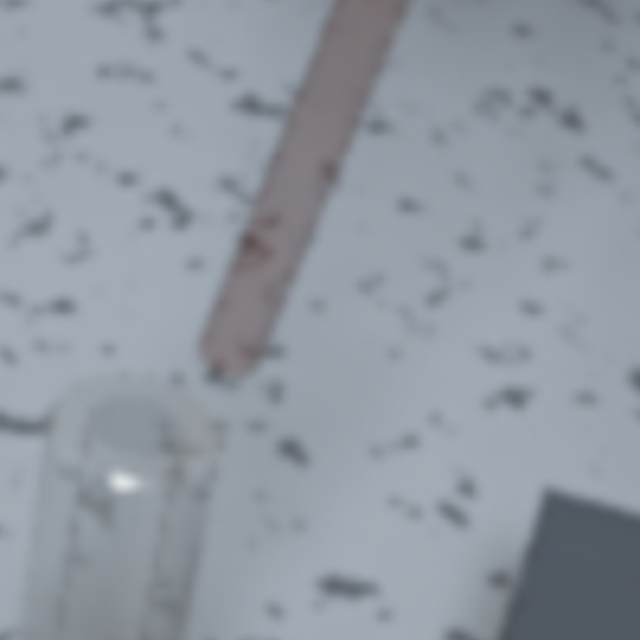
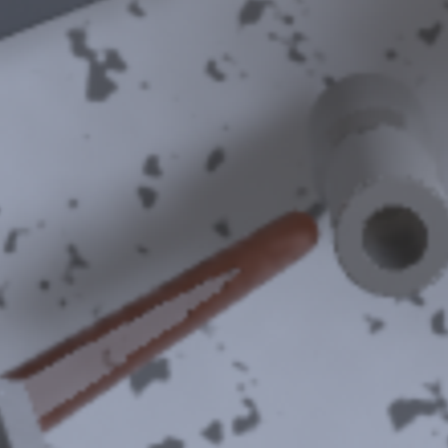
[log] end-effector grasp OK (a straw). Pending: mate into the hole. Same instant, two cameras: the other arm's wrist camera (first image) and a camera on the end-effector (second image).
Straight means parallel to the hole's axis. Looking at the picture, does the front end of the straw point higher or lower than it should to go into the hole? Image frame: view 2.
lower

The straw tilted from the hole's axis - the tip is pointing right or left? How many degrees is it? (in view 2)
right, 12°

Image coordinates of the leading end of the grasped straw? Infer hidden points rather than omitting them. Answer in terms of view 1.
(227, 358)

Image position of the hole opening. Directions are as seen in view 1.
(135, 425)

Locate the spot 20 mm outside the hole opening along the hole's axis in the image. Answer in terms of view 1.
(169, 225)

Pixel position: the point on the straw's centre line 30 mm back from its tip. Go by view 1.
(355, 42)

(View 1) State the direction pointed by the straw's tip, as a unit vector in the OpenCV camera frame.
[-0.27, 0.81, 0.53]

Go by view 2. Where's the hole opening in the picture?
(394, 238)

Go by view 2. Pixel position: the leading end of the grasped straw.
(296, 233)

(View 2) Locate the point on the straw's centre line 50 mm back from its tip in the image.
(196, 296)

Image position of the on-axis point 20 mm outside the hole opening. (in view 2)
(404, 275)

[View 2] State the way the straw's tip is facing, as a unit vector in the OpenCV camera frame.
[0.20, -0.04, 0.98]

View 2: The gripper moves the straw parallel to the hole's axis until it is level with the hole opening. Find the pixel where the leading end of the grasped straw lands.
(296, 232)

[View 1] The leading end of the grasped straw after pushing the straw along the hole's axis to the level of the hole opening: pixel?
(225, 368)
